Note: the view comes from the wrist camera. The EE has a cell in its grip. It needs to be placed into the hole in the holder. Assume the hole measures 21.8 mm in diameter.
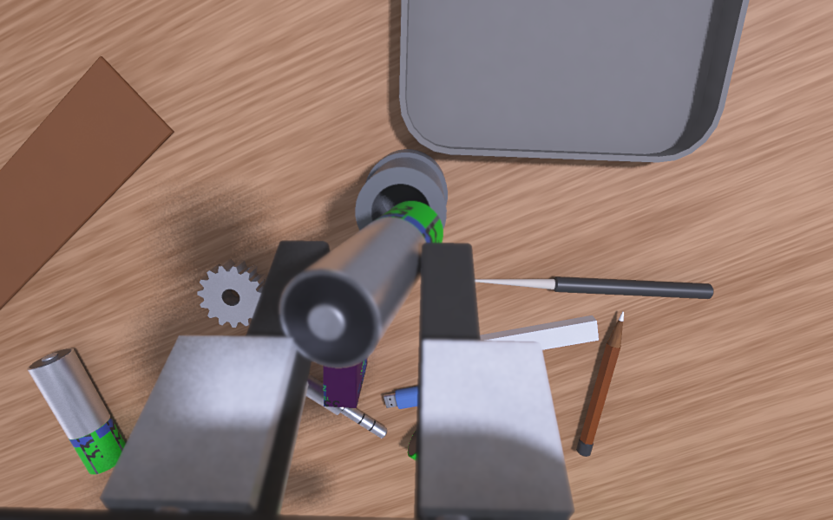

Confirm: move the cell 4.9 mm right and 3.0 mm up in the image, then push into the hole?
No. That move goes the wrong way. Swing the cell's rear end 12° right, pivoting on its leading end. Shift the cell 4.9 mm left and 3.0 mm up in the image. Then slide it straight in.
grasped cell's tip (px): [412, 231]
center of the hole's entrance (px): [400, 213]
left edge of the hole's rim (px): [371, 213]
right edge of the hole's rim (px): [430, 213]
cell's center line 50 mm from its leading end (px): [362, 284]
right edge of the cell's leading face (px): [443, 233]
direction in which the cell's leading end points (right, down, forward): [0.23, -0.30, 0.93]

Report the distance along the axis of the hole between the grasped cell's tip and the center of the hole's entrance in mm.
Can't tell exactly when looking along the axis: roughly 8 to 25 mm. A side view would settle it.
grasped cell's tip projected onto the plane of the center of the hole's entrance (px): [414, 221]
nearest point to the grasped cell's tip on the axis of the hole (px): [398, 222]
